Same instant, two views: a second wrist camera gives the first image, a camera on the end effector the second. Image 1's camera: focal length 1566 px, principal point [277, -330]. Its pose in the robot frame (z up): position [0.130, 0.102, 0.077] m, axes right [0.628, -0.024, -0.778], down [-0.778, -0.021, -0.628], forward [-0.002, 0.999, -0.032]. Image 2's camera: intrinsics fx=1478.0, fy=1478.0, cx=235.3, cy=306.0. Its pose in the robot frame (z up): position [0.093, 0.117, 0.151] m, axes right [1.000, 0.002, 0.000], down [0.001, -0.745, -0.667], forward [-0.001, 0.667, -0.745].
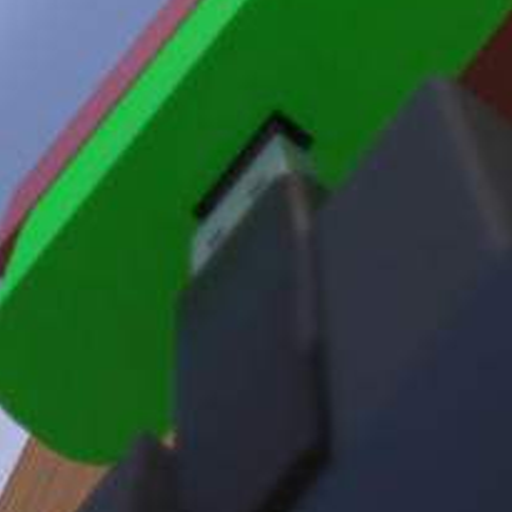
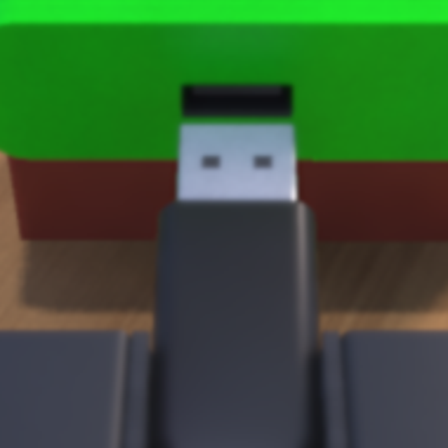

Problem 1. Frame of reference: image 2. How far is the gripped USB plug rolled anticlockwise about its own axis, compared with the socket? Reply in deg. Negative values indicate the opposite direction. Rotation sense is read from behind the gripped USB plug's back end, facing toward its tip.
0.0

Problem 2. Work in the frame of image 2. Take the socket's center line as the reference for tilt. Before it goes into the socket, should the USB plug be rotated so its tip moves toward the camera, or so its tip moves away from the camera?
It should be rotated so its tip moves away from the camera.

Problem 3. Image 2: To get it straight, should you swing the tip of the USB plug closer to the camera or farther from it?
farther

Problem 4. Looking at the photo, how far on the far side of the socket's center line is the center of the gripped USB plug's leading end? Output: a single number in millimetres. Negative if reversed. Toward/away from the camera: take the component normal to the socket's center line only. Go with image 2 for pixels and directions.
0.0
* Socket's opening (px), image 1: [253, 176]
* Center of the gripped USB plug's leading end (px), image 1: [254, 201]
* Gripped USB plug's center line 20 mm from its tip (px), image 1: [267, 309]
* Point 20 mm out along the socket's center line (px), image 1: [255, 266]
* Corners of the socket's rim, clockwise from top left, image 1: [275, 106], [317, 140], [231, 246], [189, 213]
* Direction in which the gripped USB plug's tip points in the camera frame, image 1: [-0.06, -0.06, 1.00]
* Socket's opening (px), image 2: [237, 101]
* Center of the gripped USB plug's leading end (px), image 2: [237, 138]
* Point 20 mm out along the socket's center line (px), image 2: [236, 230]
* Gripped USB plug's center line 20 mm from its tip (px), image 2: [236, 282]
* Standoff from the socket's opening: 6.2 mm
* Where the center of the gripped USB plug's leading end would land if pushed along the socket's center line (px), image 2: [237, 101]
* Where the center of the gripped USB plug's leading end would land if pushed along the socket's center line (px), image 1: [253, 177]

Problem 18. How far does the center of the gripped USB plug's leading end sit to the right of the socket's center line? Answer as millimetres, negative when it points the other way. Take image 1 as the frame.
0.0
